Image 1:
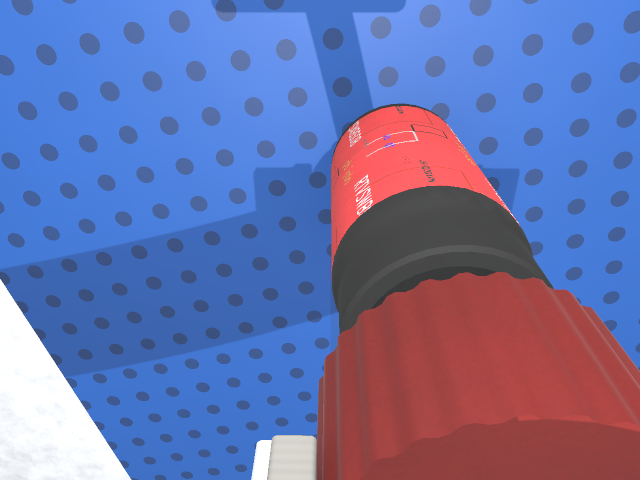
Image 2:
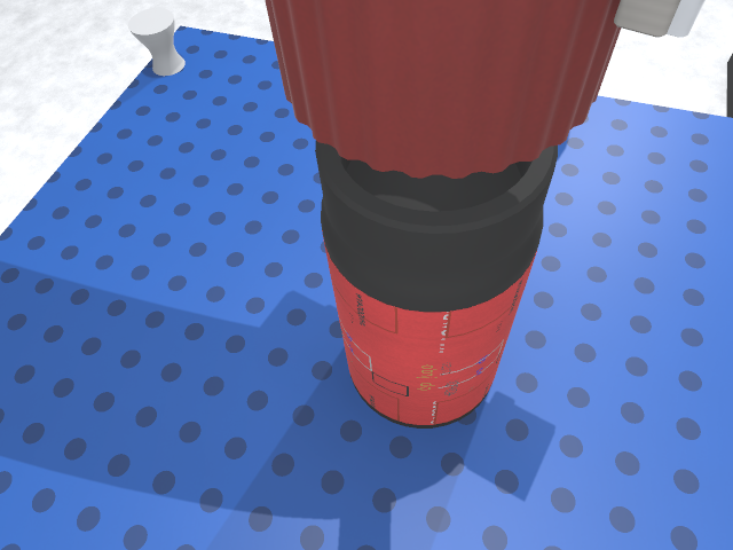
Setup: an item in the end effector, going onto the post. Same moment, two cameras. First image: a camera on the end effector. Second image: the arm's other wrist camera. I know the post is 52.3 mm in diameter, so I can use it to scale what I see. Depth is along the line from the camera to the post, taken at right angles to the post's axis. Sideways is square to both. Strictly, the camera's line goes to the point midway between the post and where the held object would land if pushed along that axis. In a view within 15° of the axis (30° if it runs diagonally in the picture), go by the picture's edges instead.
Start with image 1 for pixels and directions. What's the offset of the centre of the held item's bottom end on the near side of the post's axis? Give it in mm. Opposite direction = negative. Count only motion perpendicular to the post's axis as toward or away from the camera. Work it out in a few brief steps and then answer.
Image 1: leading end at (463, 393), post at (449, 342)
Image 2: leading end at (437, 63), post at (434, 134)
Let g be the gap along the axis, d the offset away from image 1's camera, and s the offset to the right in image 1
s ≈ -0.4 mm
In image 1 it looks 10.5 mm out along the axis: 0.68 g + 0.73 d = 10.5
In image 2 it looks 13.3 mm out along the axis: 0.74 g - 0.67 d - 0.06 s = 13.3
Solving: g = 16.8 mm, d = -1.3 mm
Answer: 1.3
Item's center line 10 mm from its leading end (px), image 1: (476, 433)
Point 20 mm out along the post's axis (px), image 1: (470, 409)
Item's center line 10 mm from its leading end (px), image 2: (440, 15)
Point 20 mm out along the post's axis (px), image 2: (439, 53)
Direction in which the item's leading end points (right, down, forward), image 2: [0.05, 0.55, 0.83]
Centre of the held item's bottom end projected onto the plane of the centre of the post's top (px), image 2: (433, 130)
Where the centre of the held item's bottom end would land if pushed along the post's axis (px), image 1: (446, 338)
